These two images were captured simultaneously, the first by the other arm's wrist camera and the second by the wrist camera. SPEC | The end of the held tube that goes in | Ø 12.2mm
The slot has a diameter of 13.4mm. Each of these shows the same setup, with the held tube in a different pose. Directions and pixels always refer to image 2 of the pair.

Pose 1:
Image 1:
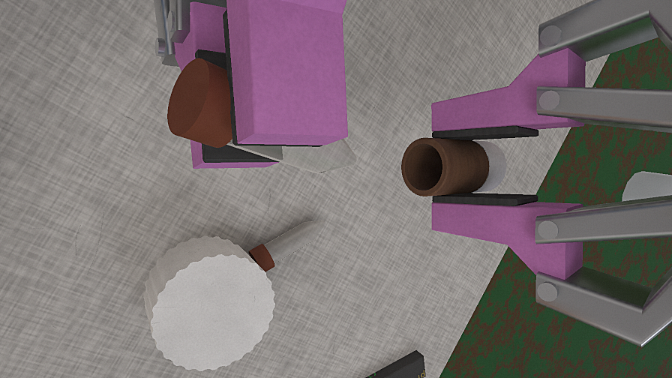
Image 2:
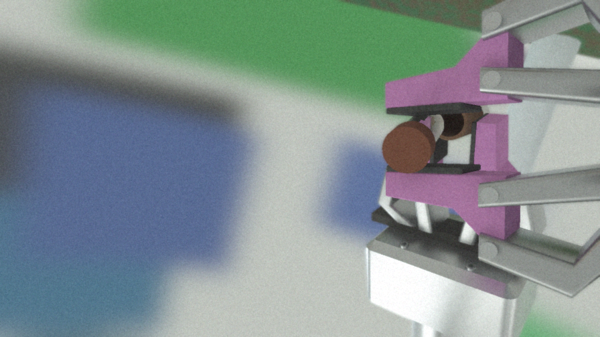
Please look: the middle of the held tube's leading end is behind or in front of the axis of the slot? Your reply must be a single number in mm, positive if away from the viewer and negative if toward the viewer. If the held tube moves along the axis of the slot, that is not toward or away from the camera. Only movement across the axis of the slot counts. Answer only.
-3
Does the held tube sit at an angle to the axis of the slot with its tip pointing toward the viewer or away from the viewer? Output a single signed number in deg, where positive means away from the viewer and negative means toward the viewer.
12
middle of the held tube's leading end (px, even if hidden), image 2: x=432, y=118

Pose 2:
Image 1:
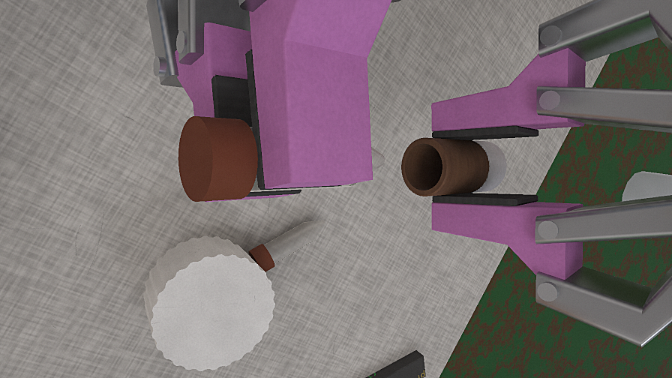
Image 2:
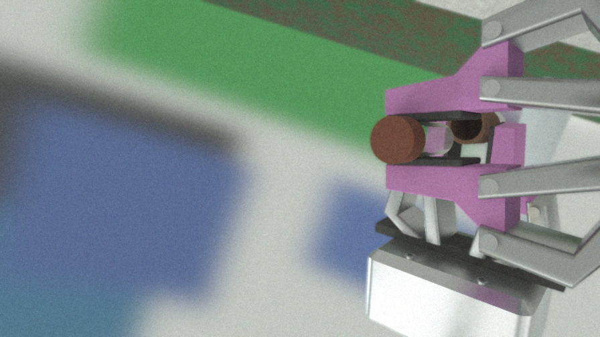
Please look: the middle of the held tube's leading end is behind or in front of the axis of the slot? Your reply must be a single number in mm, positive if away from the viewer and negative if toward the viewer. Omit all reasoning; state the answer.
-1
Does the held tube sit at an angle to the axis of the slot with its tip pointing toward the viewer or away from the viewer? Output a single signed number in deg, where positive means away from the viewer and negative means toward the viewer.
0
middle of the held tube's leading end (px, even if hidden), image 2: x=448, y=138

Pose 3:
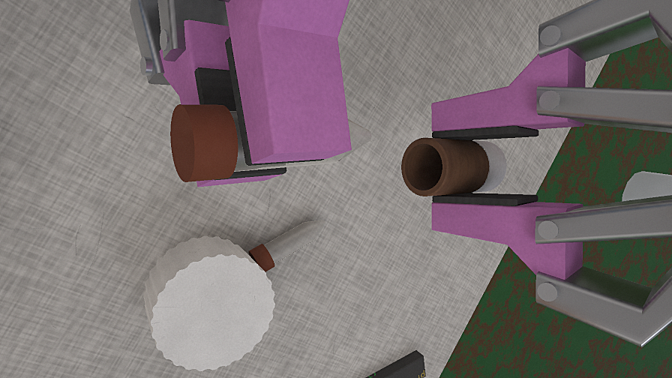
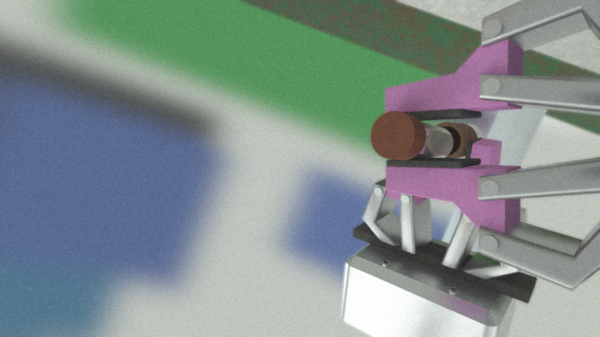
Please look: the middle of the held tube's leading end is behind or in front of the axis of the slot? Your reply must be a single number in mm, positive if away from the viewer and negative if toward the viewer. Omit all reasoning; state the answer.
-8
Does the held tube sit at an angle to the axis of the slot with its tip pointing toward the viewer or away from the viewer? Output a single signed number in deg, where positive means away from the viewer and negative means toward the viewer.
-3
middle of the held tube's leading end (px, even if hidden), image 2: x=447, y=145
